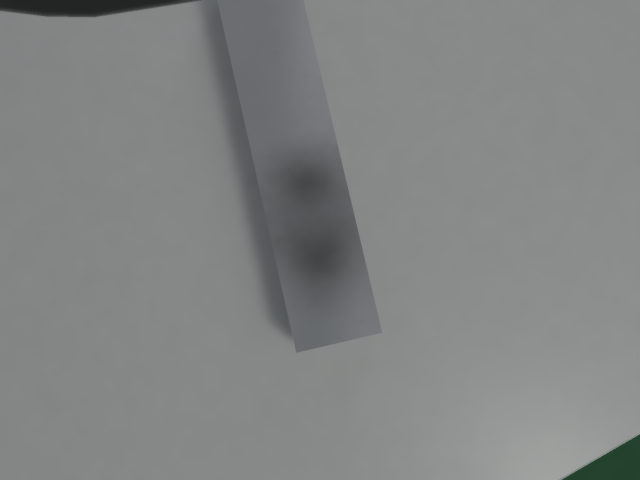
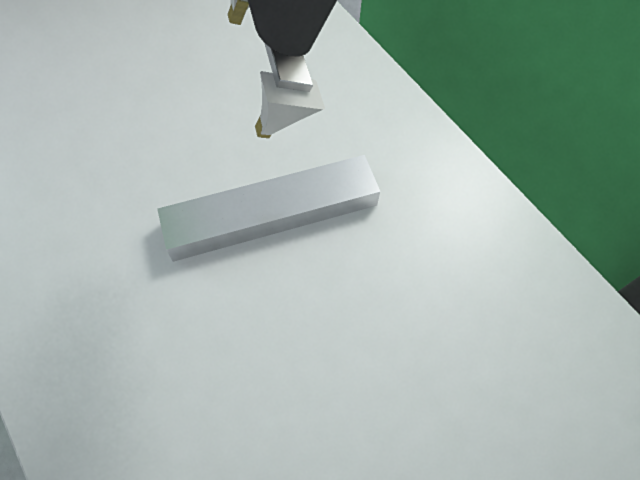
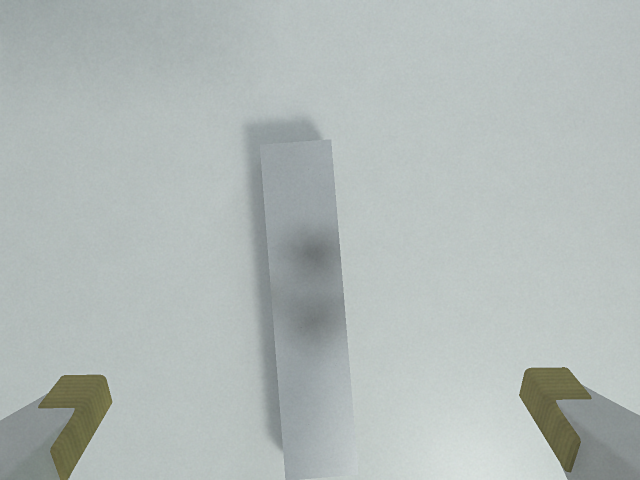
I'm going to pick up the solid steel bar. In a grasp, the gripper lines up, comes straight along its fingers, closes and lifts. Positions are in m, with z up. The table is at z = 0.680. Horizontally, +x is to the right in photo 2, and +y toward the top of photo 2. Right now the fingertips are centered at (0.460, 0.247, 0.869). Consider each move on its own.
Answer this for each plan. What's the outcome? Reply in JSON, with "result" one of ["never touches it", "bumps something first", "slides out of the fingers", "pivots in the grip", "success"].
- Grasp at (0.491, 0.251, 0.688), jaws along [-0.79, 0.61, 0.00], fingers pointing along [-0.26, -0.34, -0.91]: {"result": "slides out of the fingers"}
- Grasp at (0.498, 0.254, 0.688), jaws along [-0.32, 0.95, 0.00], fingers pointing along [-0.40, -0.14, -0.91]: {"result": "pivots in the grip"}
